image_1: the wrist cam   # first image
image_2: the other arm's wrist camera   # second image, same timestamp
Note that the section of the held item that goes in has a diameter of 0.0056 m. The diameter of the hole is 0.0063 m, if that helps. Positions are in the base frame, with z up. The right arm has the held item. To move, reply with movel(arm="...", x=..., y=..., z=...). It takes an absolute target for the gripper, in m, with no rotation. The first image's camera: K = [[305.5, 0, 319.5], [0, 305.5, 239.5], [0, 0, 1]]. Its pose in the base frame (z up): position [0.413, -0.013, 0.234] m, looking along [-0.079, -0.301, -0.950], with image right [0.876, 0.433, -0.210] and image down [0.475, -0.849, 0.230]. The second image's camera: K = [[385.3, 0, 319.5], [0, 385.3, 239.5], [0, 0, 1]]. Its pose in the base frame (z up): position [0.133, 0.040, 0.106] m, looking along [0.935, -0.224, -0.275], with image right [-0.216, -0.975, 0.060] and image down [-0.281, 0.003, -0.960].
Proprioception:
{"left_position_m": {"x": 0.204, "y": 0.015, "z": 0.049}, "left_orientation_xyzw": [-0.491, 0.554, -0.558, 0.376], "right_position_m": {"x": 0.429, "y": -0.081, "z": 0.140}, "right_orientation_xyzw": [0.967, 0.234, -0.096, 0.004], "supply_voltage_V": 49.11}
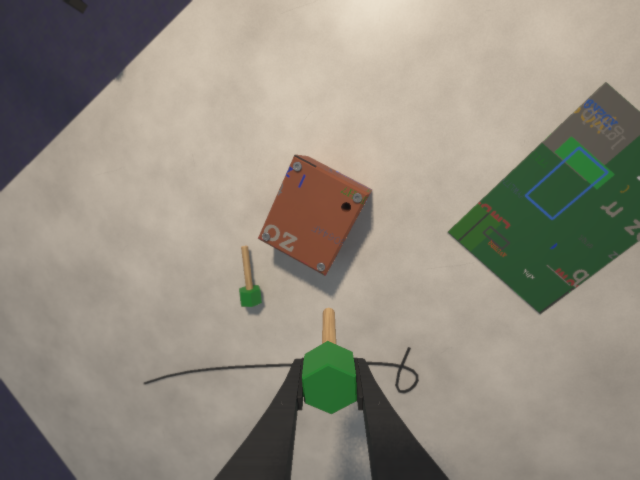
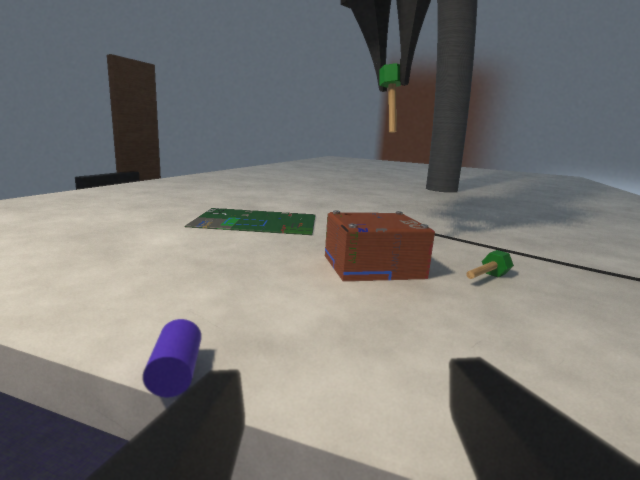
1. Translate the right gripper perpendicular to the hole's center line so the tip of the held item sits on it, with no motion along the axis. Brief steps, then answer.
Now at {"x": 0.429, "y": -0.081, "z": 0.140}
Move by {"x": -0.019, "y": 0.036, "z": 0.000}
x: 0.429 - 0.019 = 0.410
y: -0.081 + 0.036 = -0.045
z: 0.140 + 0.000 = 0.140
Answer: movel(arm="right", x=0.410, y=-0.045, z=0.140)
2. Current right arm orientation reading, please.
[0.967, 0.234, -0.096, 0.004]
